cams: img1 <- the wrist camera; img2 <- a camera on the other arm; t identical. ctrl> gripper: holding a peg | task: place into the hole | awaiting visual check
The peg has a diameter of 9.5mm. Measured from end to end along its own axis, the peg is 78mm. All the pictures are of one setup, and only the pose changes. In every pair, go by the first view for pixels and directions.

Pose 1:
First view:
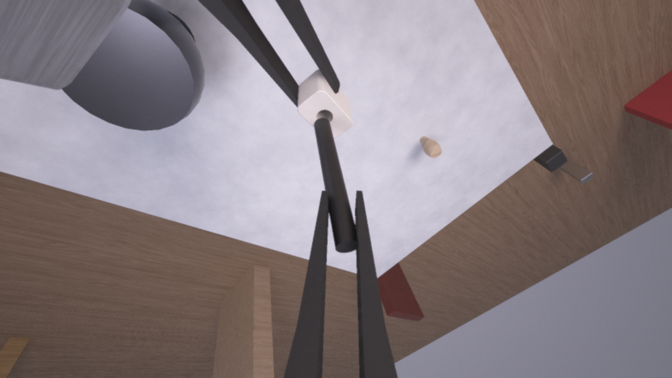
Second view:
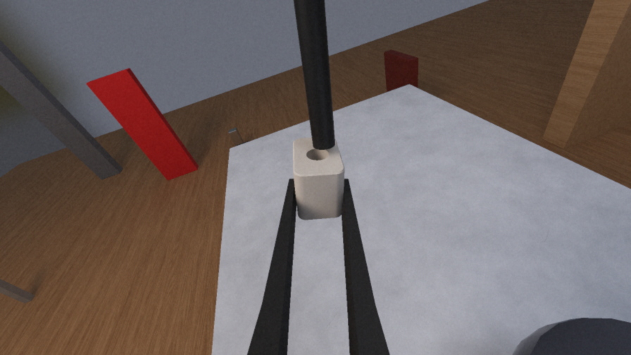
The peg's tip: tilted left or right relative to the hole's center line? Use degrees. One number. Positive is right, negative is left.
-5.5

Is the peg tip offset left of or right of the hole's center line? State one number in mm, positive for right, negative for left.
-2

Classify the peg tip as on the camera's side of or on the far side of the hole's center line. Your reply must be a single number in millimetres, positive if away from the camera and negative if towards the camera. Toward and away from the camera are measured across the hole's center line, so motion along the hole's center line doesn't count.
2
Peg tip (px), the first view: (322, 124)
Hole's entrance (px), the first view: (324, 117)
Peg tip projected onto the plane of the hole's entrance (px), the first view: (321, 120)
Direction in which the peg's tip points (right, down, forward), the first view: [-0.16, -0.75, 0.64]

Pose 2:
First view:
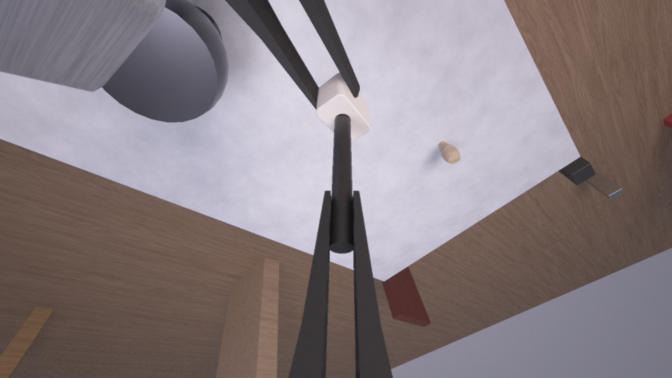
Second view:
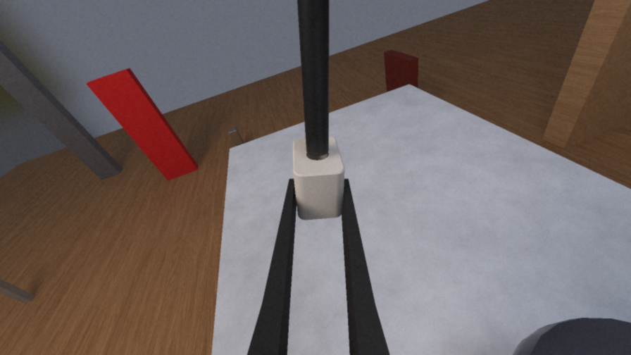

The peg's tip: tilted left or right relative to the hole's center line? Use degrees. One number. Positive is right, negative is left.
0.0

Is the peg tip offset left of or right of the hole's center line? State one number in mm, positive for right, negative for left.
0

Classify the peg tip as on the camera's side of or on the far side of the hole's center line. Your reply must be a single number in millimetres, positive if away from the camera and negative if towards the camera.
0
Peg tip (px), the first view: (342, 122)
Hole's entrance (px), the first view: (342, 120)
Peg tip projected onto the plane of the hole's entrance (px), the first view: (342, 120)
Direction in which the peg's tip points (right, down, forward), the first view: [0.02, -0.77, 0.63]

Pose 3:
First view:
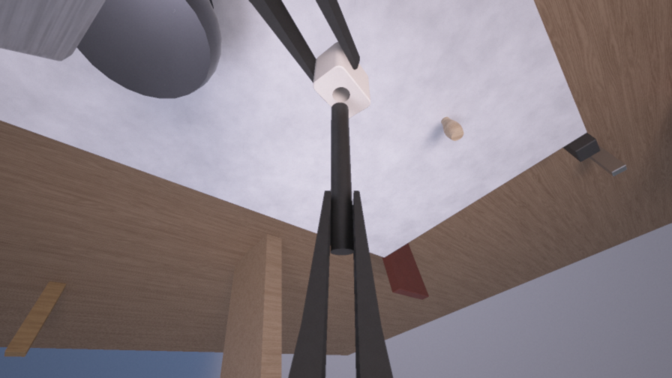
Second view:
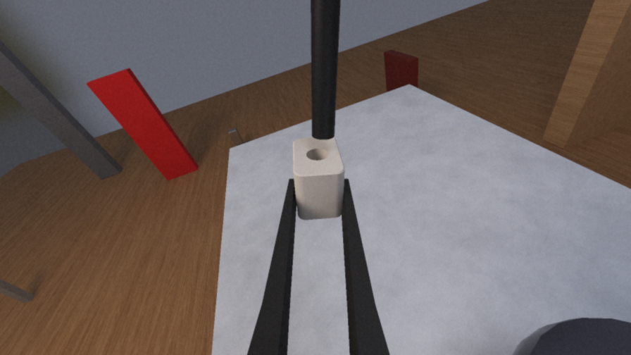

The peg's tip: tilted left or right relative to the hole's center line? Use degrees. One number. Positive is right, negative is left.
-1.4

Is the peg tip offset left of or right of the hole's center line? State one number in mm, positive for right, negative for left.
-1

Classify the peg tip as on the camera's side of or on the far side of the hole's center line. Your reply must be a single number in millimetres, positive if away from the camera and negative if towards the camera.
3
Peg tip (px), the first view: (339, 109)
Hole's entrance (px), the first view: (341, 94)
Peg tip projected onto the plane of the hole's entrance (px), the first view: (339, 100)
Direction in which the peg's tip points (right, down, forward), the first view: [-0.01, -0.87, 0.49]
